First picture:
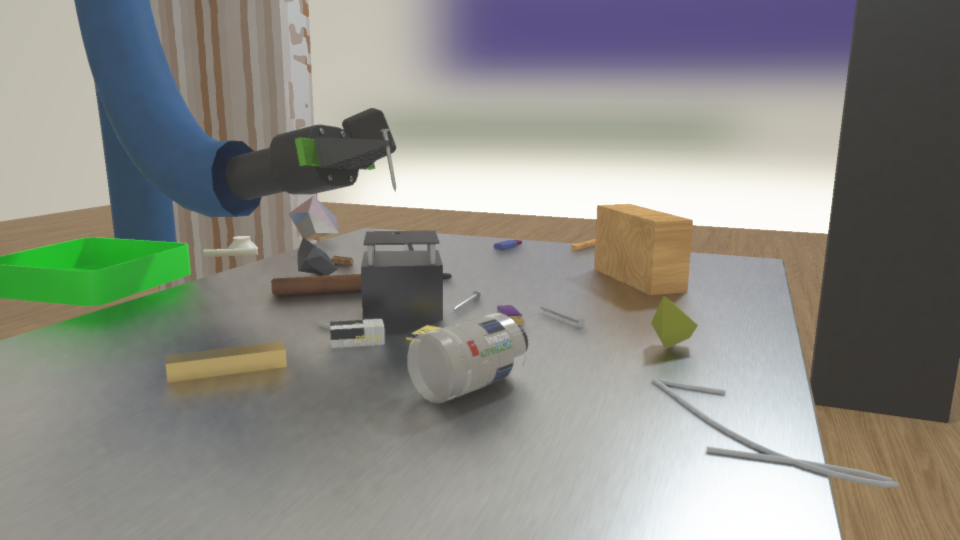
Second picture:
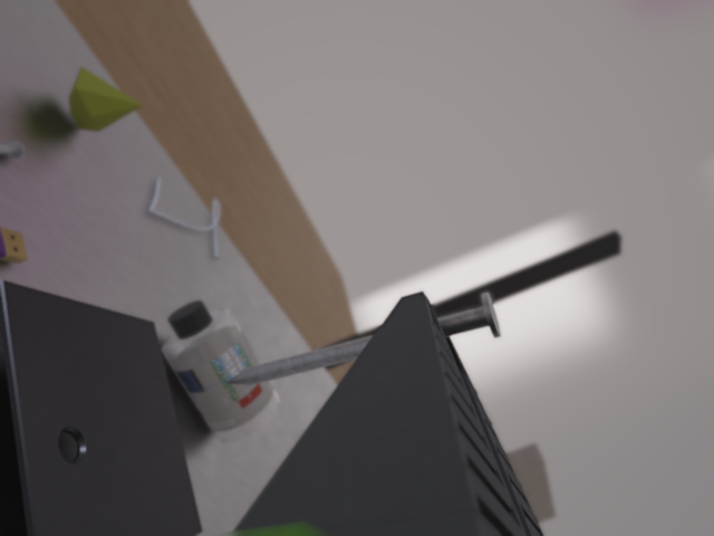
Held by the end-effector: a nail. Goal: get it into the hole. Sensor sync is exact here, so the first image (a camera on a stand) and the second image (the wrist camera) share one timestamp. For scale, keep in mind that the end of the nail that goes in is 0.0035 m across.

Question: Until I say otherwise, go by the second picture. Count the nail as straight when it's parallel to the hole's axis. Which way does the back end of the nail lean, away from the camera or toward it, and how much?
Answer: Toward the camera, 13 degrees.

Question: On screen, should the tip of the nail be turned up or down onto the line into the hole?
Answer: down
